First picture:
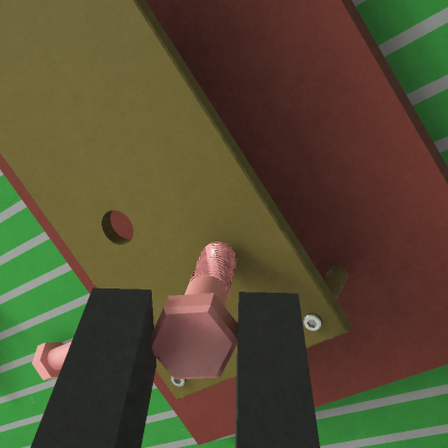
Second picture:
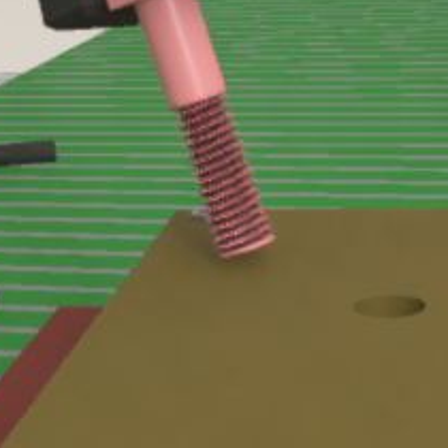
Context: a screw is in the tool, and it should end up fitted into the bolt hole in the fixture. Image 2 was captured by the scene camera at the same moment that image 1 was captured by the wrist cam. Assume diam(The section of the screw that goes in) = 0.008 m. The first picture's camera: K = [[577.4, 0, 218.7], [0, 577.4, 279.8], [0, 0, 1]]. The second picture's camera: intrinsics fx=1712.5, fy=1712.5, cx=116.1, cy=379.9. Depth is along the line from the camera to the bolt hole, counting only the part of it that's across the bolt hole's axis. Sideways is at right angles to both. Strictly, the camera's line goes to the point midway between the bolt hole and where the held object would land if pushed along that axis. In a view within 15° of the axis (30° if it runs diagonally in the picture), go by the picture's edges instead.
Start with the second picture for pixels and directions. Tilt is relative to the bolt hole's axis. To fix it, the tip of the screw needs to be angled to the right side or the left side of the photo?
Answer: It needs to be angled to the left side.
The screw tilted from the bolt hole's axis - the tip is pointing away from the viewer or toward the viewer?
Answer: toward
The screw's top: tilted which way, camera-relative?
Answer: Away from the camera.
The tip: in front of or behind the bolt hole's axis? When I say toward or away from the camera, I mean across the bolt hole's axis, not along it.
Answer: behind
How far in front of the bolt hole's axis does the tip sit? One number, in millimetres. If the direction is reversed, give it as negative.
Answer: -20.1
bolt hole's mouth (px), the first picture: (117, 227)
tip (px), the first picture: (218, 258)
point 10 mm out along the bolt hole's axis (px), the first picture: (92, 243)
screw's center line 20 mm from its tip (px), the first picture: (207, 294)
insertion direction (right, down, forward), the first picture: [0.39, -0.42, 0.82]
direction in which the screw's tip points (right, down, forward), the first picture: [0.10, -0.37, 0.92]
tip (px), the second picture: (247, 248)
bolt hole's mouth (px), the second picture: (389, 306)
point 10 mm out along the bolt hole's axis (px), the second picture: (388, 225)
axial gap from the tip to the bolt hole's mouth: 2.1 mm
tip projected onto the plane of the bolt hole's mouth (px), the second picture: (247, 263)
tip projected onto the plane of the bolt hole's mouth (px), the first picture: (222, 254)
